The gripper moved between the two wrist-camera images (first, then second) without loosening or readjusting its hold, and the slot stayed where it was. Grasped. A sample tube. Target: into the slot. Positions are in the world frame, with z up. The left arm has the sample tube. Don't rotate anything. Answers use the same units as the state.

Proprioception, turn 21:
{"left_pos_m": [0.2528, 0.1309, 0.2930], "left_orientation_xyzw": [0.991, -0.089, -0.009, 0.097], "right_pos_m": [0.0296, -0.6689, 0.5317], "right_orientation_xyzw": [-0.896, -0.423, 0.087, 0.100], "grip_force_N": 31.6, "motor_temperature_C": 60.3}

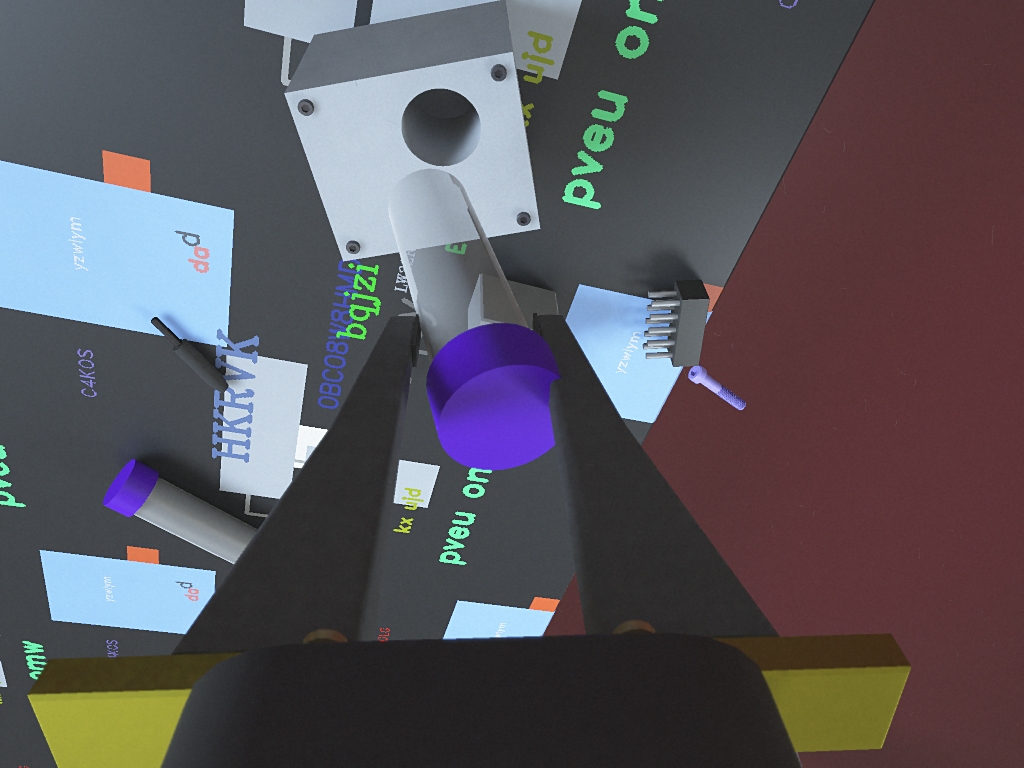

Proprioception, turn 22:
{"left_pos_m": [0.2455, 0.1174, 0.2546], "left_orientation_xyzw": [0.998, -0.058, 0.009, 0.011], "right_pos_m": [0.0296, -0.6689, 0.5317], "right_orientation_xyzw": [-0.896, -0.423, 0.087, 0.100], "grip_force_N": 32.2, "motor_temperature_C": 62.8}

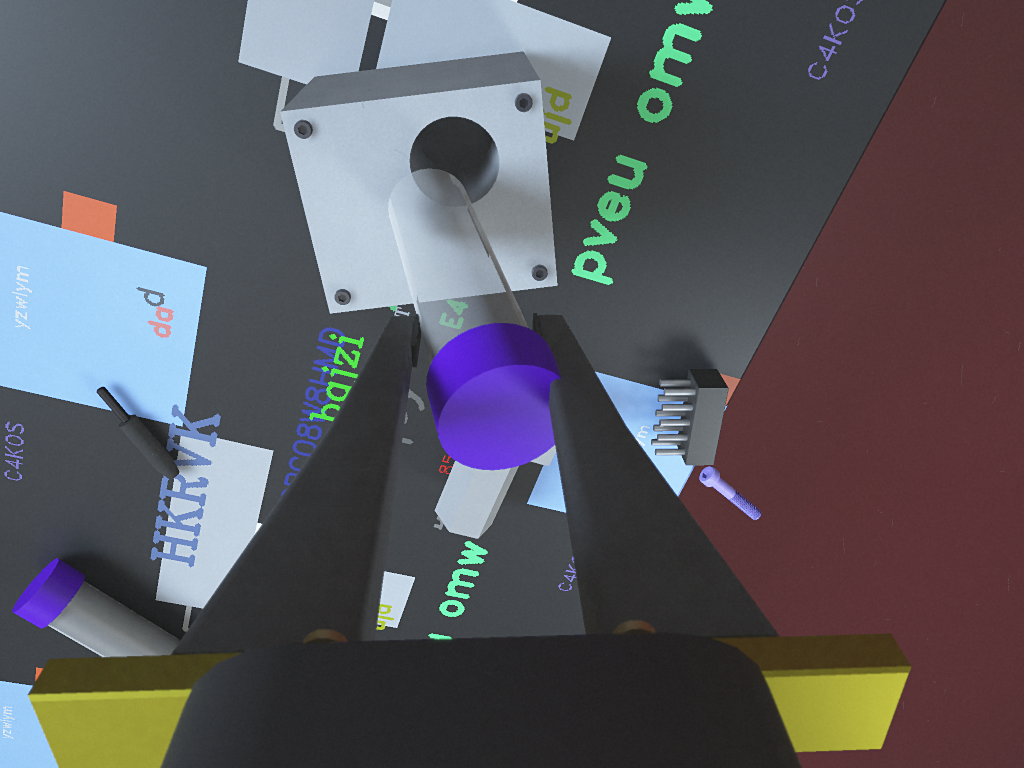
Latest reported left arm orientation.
[0.998, -0.058, 0.009, 0.011]
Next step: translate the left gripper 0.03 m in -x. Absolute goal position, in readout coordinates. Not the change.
[0.2155, 0.1174, 0.2546]
